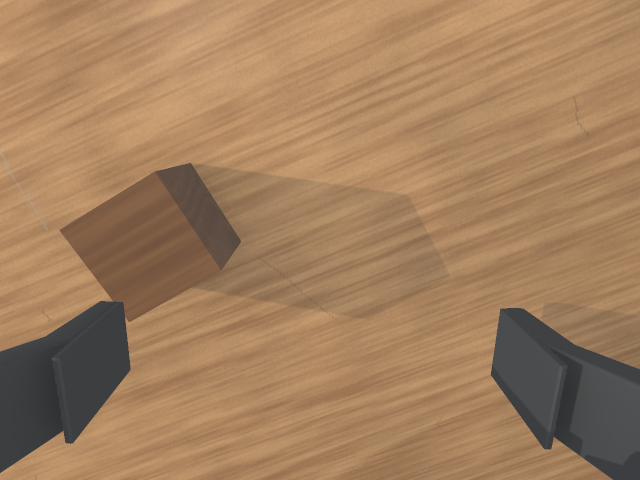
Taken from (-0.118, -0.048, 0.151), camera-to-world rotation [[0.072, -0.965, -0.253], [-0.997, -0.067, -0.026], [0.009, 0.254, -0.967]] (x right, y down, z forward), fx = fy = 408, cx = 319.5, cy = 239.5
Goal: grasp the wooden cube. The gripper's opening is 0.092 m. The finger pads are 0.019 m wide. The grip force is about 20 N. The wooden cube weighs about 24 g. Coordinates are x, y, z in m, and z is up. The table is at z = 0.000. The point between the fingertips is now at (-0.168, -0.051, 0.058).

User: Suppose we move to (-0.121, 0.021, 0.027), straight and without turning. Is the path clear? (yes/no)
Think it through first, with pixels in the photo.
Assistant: Path of the gripper's tip: (312, 339) to (79, 123)
Height above the table: 0.058 m to 0.027 m
Nothing is in the way.
Answer: yes

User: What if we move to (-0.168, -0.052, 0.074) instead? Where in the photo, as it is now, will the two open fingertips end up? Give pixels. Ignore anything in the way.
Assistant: (103, 372) and (533, 378)
